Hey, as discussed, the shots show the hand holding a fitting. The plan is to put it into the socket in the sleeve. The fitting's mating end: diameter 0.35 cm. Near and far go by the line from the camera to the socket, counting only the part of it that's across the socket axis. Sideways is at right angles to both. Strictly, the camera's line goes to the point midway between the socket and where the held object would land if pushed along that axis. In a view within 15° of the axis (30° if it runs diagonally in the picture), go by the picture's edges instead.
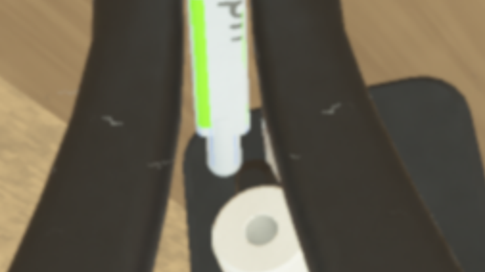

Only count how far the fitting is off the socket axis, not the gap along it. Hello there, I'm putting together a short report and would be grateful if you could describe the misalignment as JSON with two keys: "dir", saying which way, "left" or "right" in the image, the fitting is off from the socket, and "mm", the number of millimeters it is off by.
{"dir": "left", "mm": 1}
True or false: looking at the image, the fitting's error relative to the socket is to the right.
False
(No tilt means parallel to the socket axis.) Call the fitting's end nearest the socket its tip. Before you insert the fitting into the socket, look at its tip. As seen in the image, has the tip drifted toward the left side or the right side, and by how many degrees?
The left side, 12 degrees
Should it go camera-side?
Yes.
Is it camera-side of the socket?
No.
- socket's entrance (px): [260, 229]
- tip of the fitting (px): [224, 162]
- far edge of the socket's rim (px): [255, 215]
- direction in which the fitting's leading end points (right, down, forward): [0.01, 0.72, 0.69]
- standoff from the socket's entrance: 0.014 m
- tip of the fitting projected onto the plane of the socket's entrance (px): [252, 226]
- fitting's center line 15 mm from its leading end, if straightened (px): [188, 81]
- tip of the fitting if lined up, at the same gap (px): [233, 165]
